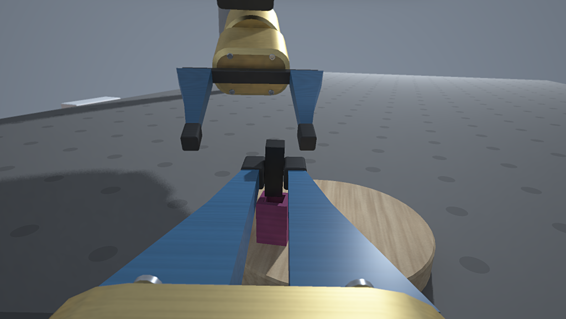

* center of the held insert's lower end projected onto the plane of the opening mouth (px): (273, 196)
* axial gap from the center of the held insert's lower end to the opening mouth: 2.0 mm
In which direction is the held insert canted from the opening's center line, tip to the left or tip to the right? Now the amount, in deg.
1 degree left
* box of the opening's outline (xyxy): [263, 193, 285, 203]
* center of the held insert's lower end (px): (273, 192)
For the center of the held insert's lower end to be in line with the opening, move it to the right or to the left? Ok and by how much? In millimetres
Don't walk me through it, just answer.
0.5 mm right
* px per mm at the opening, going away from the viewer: 1.0
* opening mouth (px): (274, 198)
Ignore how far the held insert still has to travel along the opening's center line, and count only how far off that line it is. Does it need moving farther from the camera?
No.
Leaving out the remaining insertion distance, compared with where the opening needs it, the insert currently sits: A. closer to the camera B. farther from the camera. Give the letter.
B
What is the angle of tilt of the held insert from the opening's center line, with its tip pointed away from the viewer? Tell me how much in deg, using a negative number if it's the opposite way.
8
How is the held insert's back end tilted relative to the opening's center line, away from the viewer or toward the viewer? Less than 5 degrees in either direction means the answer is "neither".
toward
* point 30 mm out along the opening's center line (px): (275, 135)
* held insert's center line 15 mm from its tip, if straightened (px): (273, 162)
